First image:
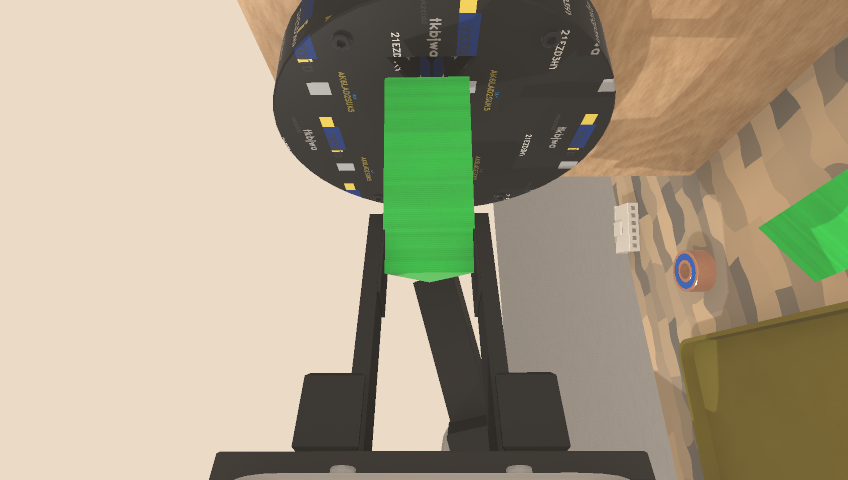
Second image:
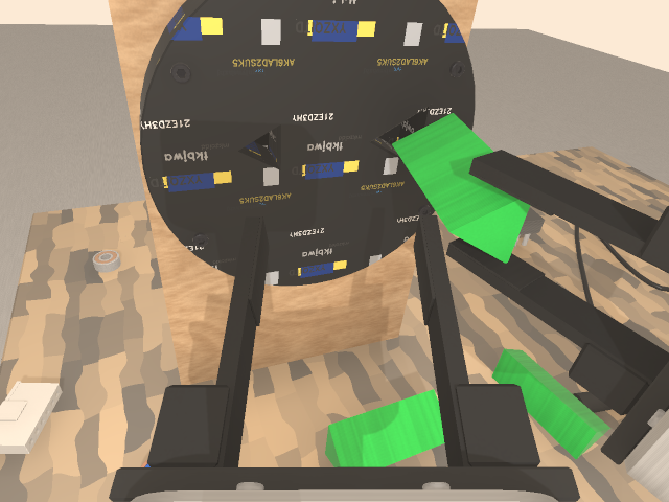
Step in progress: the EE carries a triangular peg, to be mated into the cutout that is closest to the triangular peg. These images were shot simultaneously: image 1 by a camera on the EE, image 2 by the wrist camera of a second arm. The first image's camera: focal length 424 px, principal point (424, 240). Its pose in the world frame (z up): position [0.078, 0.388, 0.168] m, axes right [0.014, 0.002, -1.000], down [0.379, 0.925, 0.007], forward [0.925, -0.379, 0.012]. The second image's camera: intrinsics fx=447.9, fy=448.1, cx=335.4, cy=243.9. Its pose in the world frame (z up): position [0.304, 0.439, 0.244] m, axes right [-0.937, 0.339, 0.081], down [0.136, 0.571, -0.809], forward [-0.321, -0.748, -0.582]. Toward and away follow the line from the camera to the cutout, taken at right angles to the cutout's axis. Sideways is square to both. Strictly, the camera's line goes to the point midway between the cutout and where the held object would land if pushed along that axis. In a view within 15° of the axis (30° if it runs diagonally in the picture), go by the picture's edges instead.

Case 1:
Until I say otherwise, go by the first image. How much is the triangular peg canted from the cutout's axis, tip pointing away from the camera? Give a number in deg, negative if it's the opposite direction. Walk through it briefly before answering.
If it were straight, the triangular peg would be seen about 48° from end-on
It's seen about 58° from end-on
Its back end leans 58 - 48 = 10° away from the camera, so its tip points towards the camera
So: -10
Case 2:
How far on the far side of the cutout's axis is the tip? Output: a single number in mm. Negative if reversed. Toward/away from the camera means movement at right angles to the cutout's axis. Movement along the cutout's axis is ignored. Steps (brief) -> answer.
The first image: tip at (427, 90), cutout at (432, 76)
The second image: tip at (427, 144), cutout at (407, 139)
Let g be the gap along the axis, d the offset away from the first image's camera, and s the offset to the right in the first image
s ≈ -1.9 mm
In the first image it looks 4.8 mm out along the axis: 0.73 g + 0.69 d + 0.01 s = 4.8
In the second image it looks 8.2 mm out along the axis: 0.61 g - 0.63 d + 0.48 s = 8.2
Solving: g = 10.6 mm, d = -4.2 mm
So: -4.2
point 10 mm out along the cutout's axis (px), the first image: (432, 97)
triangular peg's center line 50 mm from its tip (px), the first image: (428, 226)
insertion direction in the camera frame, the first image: [0.00, -0.93, 0.38]
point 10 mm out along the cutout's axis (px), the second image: (417, 148)
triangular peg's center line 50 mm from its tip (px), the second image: (475, 203)
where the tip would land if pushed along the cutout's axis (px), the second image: (416, 134)
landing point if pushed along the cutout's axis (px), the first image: (426, 67)
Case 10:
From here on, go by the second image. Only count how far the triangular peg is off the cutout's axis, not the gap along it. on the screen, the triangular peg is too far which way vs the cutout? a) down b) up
b
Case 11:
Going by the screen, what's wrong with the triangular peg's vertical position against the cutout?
It's high
